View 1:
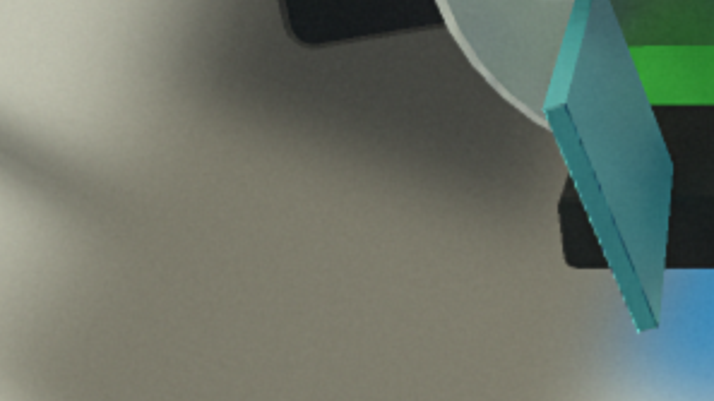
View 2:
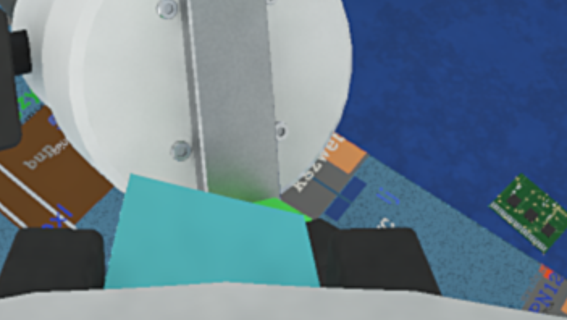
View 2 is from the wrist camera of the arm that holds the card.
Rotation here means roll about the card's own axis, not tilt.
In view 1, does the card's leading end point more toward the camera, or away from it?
toward
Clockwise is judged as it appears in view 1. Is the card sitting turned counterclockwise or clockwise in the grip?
counterclockwise
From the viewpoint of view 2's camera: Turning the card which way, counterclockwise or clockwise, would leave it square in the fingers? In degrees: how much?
15 deg counterclockwise
